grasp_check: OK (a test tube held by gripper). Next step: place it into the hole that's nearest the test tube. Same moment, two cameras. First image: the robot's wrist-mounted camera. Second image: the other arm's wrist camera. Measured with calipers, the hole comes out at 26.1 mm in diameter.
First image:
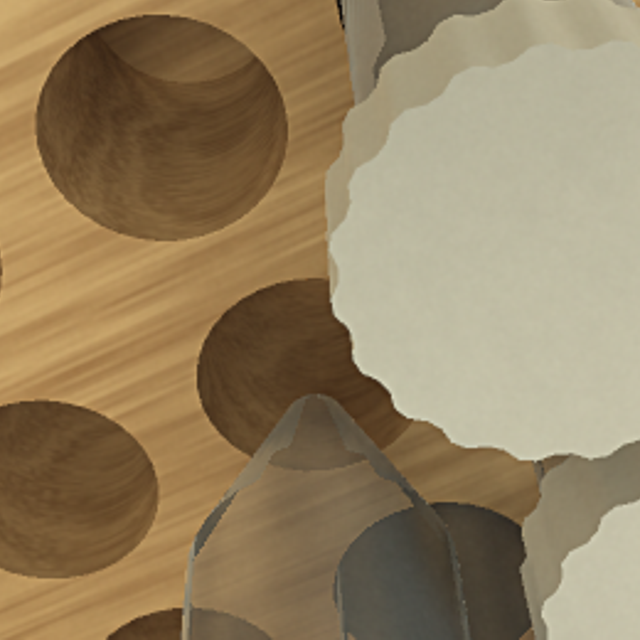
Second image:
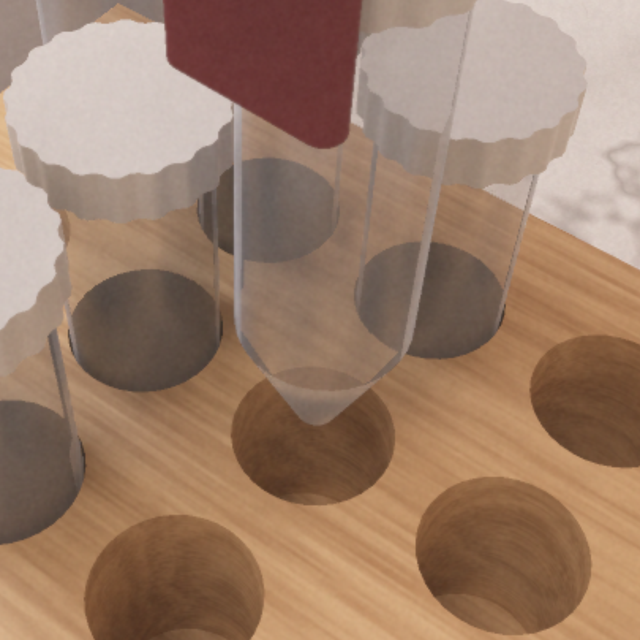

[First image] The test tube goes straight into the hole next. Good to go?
Yes. It's lined up and straight, so slide it straight in.
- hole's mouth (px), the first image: (312, 377)
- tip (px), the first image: (315, 418)
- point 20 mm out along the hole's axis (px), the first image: (318, 501)
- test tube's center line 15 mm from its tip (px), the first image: (319, 516)
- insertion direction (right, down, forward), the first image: [-0.02, -0.38, 0.92]
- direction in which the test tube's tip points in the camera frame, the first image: [-0.02, -0.39, 0.92]
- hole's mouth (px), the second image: (313, 433)
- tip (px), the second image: (316, 408)
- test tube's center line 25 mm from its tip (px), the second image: (325, 306)
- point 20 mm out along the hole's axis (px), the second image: (319, 358)
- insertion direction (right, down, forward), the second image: [-0.01, 0.60, 0.80]
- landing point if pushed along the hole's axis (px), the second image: (314, 432)
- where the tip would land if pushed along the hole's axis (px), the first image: (313, 379)

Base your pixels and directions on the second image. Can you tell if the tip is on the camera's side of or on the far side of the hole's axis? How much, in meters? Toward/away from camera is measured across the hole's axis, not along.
0.0002 m to the far side

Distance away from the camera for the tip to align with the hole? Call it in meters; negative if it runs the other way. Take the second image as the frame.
-0.0002
